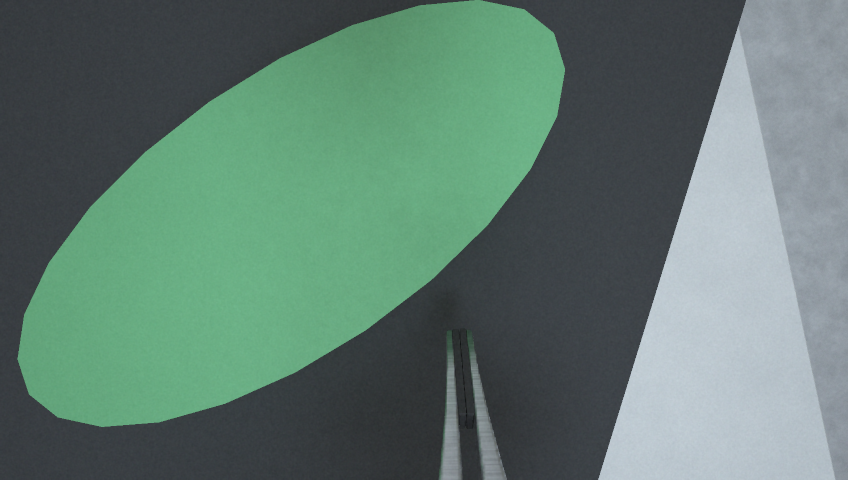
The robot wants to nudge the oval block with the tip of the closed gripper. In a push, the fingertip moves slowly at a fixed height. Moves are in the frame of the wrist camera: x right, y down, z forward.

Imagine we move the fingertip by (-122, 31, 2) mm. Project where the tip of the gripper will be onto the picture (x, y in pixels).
(120, 420)

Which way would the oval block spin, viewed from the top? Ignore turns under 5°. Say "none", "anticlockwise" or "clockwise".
none

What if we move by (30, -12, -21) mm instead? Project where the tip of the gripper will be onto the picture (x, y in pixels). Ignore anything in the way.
(563, 312)

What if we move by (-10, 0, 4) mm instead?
(429, 333)
